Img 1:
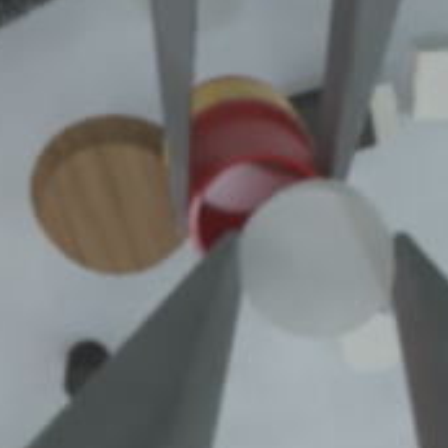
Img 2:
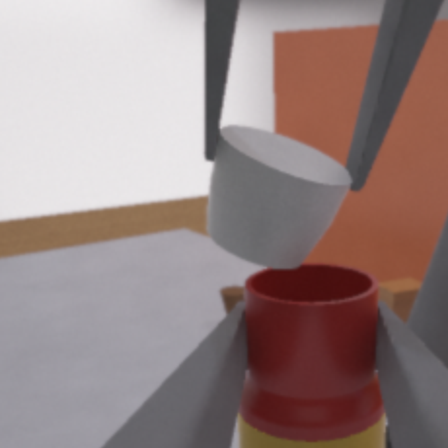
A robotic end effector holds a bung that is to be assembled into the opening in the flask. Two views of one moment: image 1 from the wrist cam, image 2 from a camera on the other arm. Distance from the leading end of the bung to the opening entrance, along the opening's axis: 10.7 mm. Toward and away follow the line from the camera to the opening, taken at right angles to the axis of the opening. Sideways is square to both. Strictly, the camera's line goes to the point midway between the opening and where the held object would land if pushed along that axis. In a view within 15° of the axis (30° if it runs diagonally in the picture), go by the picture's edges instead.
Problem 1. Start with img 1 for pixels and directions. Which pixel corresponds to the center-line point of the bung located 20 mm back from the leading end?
(317, 260)
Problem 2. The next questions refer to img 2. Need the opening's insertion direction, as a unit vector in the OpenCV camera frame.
[0.00, 0.94, 0.35]
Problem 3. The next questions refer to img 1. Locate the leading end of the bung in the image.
(329, 232)
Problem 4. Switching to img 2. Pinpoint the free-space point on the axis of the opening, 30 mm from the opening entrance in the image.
(311, 161)
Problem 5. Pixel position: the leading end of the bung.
(256, 243)
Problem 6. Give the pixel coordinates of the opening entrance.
(311, 281)
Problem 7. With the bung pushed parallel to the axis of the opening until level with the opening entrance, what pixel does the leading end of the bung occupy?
(257, 284)
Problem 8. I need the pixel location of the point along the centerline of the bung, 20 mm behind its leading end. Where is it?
(283, 167)
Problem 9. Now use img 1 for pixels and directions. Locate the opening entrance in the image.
(262, 221)
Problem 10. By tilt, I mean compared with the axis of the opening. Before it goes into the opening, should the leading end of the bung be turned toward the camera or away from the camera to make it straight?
toward
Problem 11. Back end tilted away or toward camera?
toward
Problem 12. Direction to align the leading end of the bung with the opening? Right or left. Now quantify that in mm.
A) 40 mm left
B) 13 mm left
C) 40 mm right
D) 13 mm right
B
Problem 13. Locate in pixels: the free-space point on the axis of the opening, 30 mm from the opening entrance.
(284, 281)
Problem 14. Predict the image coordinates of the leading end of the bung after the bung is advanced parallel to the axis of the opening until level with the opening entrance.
(319, 214)
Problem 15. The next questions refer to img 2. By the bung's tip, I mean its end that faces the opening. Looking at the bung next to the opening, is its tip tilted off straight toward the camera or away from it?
Its tip is tilted off away from the camera.
